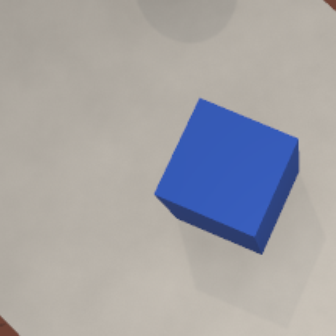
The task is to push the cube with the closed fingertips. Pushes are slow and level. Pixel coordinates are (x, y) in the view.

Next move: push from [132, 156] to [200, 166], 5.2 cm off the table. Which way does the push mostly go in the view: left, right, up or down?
right

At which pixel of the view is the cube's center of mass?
[233, 181]

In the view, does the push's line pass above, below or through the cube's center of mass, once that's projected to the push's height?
Through it

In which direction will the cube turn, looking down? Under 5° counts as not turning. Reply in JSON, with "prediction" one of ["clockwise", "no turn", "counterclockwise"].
{"prediction": "no turn"}
